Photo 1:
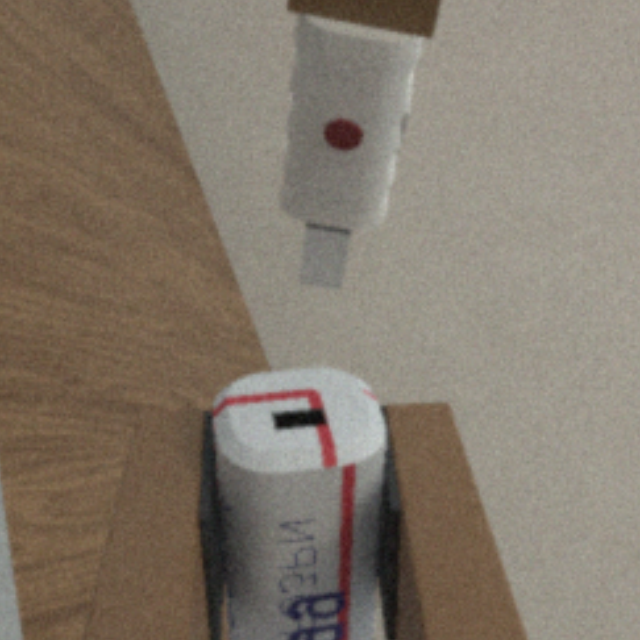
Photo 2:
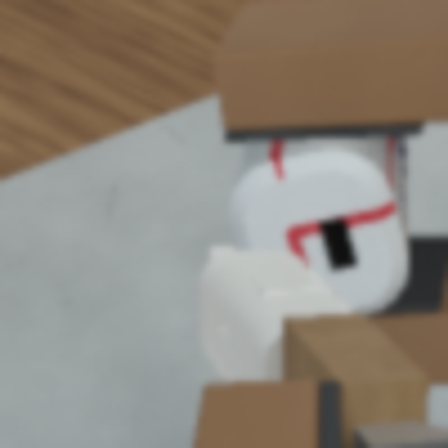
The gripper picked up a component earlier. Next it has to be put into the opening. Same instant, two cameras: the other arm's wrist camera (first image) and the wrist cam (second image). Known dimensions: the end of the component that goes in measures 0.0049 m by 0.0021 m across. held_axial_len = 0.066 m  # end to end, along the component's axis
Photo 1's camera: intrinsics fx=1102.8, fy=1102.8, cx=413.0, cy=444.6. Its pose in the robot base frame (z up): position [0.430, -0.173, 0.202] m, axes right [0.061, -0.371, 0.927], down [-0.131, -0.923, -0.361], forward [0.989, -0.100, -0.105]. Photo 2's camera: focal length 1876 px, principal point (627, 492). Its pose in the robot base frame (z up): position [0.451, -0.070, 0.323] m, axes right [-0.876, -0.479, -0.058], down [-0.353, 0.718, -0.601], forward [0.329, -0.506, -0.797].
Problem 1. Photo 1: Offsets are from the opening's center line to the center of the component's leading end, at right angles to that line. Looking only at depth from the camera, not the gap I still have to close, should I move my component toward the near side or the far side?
Toward the near side.
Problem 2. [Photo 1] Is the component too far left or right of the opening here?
right
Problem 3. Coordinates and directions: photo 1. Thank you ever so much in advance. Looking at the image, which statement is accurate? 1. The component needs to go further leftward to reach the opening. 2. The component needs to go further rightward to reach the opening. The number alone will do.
1
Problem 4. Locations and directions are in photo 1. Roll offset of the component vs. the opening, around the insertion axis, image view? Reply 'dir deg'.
cw 16
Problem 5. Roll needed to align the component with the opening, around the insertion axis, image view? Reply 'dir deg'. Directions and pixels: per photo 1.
ccw 16
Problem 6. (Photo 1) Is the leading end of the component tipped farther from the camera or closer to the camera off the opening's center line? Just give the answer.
Farther
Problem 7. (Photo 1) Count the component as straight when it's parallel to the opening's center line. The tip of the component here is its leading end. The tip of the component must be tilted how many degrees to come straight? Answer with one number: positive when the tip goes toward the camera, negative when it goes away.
+18°
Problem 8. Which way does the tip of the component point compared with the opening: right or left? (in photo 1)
Left
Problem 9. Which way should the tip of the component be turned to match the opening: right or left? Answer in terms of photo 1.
Right
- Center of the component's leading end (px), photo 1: (320, 282)
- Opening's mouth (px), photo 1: (299, 418)
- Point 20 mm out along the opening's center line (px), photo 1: (299, 269)
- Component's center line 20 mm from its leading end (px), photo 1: (339, 156)
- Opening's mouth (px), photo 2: (338, 244)
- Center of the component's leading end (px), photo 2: (218, 266)
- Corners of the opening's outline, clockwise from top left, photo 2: (319, 222), (344, 217), (357, 265), (332, 270)
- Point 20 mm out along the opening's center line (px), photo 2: (331, 317)
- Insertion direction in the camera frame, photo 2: [-0.10, -0.48, 0.87]
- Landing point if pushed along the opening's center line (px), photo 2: (228, 228)
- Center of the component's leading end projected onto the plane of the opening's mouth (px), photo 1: (319, 358)
